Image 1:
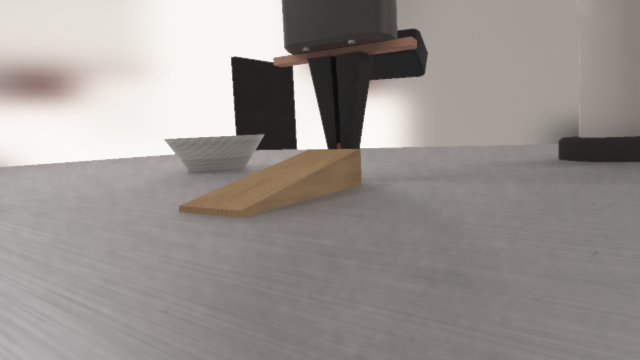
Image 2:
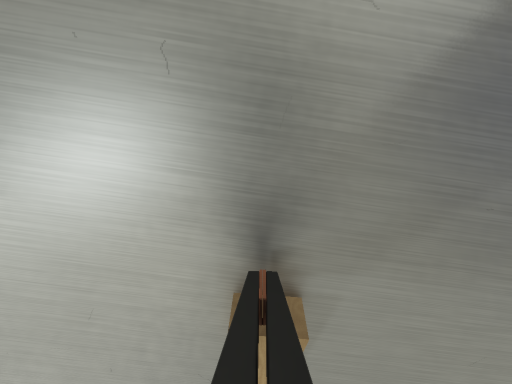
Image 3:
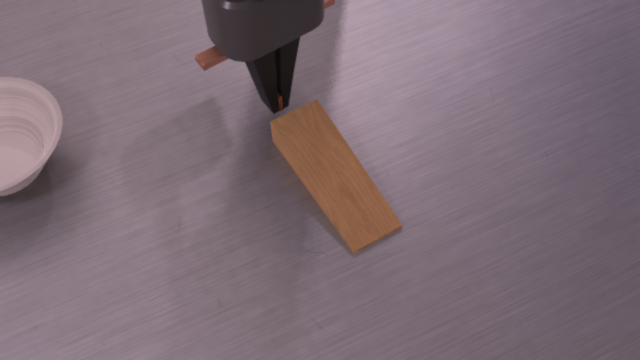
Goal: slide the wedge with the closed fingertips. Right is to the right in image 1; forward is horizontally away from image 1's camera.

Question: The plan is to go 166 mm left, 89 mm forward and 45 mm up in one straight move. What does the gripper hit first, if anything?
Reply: Nothing
